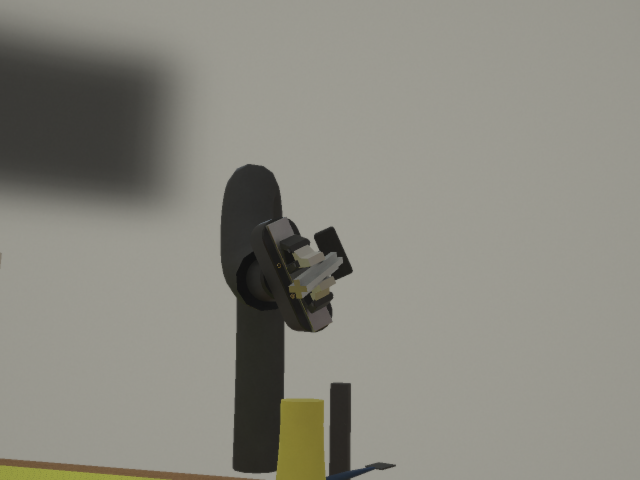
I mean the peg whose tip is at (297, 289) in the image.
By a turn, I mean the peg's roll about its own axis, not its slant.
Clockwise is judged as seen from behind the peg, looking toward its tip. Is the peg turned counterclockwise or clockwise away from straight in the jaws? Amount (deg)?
Counterclockwise, 17°
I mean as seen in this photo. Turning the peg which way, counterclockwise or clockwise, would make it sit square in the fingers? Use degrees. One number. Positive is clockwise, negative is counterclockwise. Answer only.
-17
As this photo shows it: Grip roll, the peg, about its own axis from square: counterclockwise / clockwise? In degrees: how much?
Clockwise, 17°
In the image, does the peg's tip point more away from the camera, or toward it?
Toward
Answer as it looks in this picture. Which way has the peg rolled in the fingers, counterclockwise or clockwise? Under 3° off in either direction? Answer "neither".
Clockwise
